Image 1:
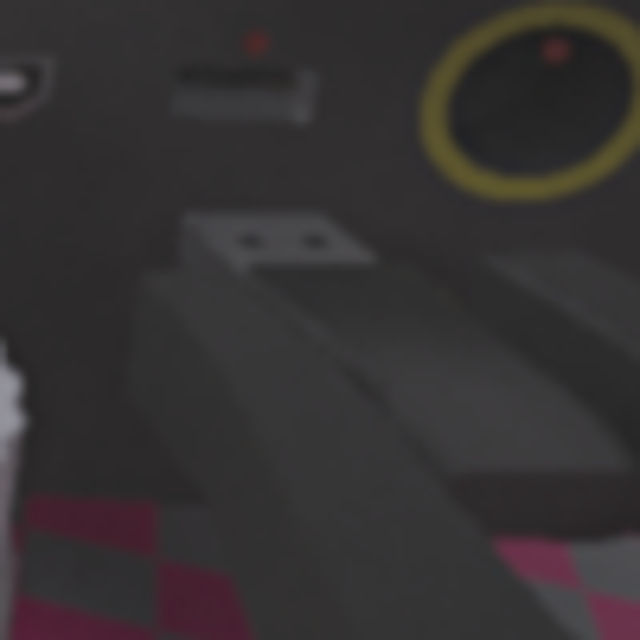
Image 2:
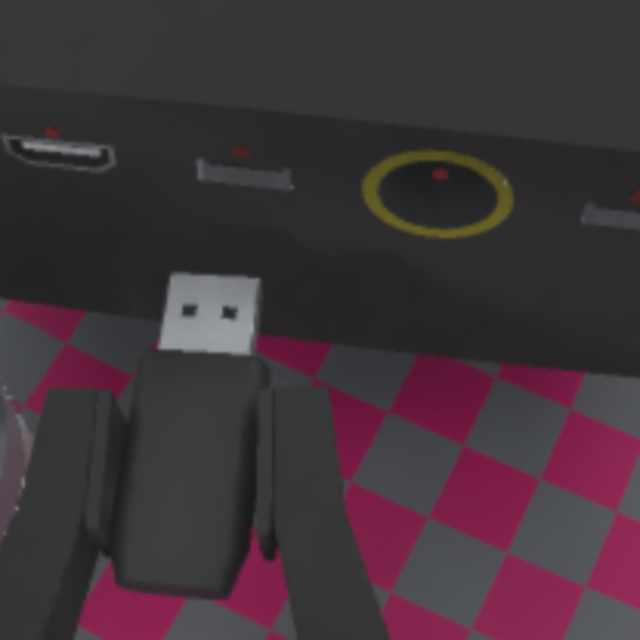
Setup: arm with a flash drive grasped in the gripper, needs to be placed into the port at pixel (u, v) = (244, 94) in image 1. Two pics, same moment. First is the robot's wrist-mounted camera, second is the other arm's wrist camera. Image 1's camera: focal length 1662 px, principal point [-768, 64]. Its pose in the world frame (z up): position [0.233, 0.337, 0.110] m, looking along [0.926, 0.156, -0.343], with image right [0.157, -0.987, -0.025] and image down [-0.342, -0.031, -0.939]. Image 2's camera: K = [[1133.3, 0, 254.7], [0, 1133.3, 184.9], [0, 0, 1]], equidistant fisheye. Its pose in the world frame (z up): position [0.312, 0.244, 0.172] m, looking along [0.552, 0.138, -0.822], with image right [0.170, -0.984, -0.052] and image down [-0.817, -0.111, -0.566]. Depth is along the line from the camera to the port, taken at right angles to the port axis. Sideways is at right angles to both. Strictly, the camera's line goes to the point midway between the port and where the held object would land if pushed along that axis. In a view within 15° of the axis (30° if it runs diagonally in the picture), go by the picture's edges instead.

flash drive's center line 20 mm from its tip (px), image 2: [196, 419]
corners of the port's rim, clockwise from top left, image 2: [196, 158], [290, 168], [291, 190], [199, 180]
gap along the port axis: 11.2 mm
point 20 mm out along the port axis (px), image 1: [340, 178]
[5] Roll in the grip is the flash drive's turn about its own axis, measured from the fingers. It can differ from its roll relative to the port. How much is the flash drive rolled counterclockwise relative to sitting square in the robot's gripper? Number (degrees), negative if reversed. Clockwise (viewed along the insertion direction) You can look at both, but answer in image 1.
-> 0
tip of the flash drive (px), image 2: [217, 282]
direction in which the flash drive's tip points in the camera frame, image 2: [0.11, -0.82, 0.56]
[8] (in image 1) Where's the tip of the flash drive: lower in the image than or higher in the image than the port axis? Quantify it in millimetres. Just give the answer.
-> lower, 8.7 mm
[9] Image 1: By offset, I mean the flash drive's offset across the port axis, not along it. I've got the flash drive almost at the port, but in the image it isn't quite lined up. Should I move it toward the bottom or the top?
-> top
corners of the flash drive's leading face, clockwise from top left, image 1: [181, 214], [321, 212], [313, 257], [175, 259]
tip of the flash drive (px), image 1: [247, 236]
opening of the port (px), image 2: [244, 174]
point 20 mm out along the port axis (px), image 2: [215, 307]
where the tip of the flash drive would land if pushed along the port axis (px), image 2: [232, 213]
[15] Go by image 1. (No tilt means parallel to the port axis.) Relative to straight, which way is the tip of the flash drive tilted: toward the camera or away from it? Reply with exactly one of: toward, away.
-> toward
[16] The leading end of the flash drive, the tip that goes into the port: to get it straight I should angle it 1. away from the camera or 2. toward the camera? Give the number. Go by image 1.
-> 1
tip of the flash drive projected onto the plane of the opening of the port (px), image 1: [201, 186]
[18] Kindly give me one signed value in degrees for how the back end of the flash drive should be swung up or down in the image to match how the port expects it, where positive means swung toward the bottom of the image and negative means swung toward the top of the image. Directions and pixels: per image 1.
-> +3°
